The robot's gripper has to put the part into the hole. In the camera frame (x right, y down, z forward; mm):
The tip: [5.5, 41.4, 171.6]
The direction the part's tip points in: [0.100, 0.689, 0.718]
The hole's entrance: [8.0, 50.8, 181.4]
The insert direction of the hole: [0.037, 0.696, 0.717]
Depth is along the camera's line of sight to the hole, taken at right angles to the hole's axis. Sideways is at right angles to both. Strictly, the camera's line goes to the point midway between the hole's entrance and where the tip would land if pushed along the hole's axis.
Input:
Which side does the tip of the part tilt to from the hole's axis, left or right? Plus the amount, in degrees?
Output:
3.6° right
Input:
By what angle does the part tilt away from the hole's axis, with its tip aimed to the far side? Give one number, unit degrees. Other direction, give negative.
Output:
0.4
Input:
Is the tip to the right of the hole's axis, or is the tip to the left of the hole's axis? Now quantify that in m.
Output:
0.0020 m left
